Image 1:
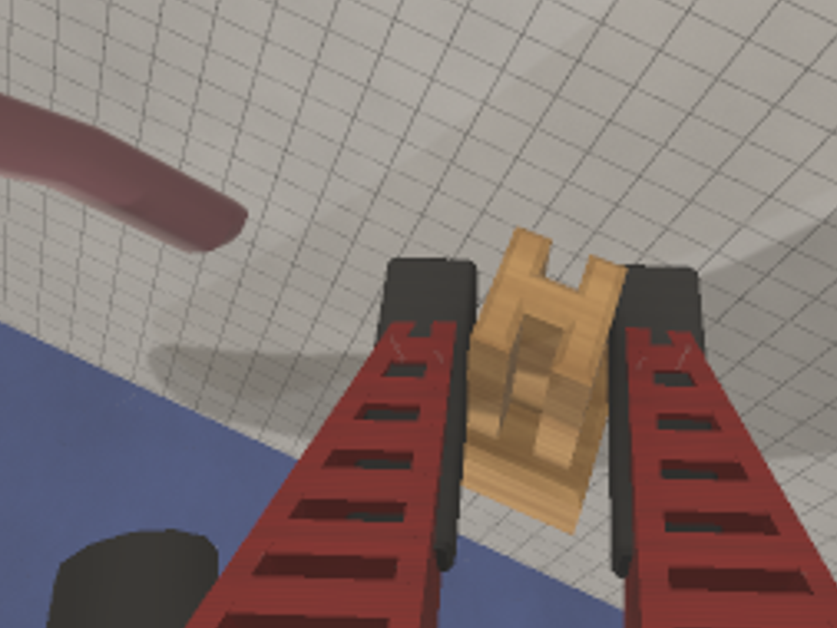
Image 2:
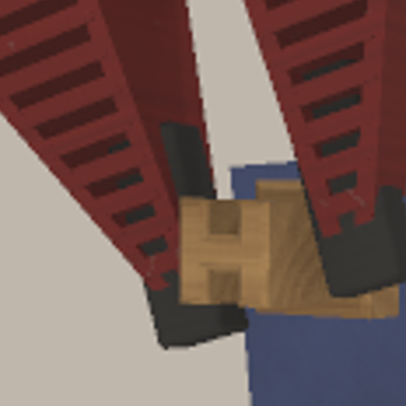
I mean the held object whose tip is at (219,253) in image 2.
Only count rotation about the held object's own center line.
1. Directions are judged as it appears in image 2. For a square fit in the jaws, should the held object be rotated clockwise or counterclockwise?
counterclockwise

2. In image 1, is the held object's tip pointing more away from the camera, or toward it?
toward

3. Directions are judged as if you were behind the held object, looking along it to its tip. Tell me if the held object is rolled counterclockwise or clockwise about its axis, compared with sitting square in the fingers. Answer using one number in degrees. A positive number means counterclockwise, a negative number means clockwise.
18.0

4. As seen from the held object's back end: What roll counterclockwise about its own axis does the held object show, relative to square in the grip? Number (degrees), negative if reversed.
18.0

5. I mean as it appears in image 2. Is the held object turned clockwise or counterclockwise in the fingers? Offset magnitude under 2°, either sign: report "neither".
clockwise
